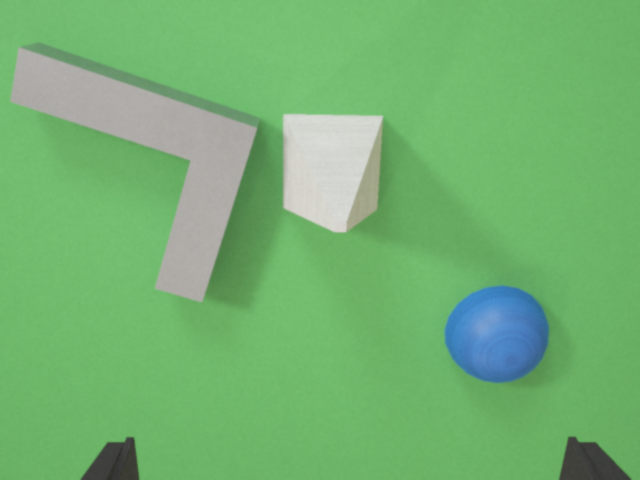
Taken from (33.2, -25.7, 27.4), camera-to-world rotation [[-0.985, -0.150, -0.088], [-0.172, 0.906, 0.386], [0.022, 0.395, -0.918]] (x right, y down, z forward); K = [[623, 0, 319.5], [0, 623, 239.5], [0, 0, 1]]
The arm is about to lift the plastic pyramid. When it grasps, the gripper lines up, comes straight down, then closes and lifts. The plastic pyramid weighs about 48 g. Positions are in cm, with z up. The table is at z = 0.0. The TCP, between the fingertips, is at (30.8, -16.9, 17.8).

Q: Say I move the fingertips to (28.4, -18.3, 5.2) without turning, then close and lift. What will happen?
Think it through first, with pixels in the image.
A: Open fingertips: (286, 203) and (507, 205)
Their height above the table: 5.2 cm
Way in: clear.
The fingers overlap it by 2.5 cm from their tips.
Width at the pads: 1.6 cm
Once gripped, the pads press on it about 15° from head-on.
Weight: about 48 g
Center of mass: (333, 177), 0.0 cm horizontally from the middle of where it's gripped
The pads can hold that.
Answer: It's held firmly, and lifts cleanly.

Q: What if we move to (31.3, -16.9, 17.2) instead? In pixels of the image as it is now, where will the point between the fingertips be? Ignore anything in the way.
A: (324, 444)

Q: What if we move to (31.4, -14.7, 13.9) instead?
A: (304, 423)

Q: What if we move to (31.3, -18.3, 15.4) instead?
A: (333, 342)

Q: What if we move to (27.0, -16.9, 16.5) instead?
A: (513, 447)
